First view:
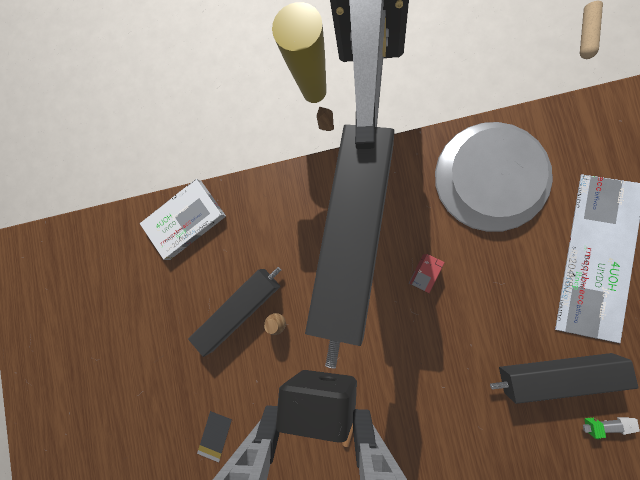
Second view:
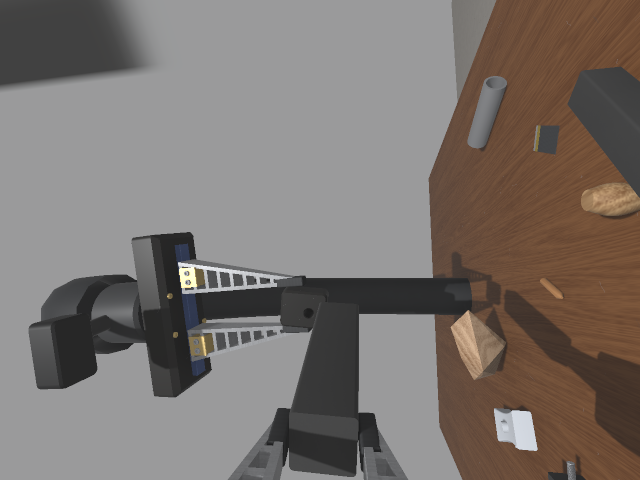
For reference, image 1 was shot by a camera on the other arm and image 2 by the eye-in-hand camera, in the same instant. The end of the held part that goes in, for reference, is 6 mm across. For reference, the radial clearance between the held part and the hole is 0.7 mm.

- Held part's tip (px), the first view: (330, 366)
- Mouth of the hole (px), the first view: (327, 378)
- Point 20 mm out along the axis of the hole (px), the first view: (330, 332)
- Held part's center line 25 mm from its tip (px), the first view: (338, 318)
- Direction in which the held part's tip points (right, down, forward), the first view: [-0.18, 0.98, -0.11]
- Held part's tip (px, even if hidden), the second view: (339, 312)
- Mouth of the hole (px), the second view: (308, 313)
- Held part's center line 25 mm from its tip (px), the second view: (337, 327)
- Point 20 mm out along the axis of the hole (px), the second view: (306, 322)
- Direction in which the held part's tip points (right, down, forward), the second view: [0.11, -0.20, 0.97]
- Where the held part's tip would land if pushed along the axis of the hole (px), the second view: (339, 312)
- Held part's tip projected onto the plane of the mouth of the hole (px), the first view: (330, 368)
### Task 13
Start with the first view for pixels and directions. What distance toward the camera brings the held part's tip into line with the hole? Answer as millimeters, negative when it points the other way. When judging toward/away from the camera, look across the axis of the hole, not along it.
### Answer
23.6
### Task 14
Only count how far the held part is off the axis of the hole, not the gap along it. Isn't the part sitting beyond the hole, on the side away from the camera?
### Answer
Yes
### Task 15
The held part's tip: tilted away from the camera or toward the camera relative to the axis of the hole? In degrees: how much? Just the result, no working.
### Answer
Away, 3°
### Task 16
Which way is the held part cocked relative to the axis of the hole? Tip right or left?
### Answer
Left
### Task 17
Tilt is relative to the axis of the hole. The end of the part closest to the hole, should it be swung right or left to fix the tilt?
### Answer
It should be swung right.
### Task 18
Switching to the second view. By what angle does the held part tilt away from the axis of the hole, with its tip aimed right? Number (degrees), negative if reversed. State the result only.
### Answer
1
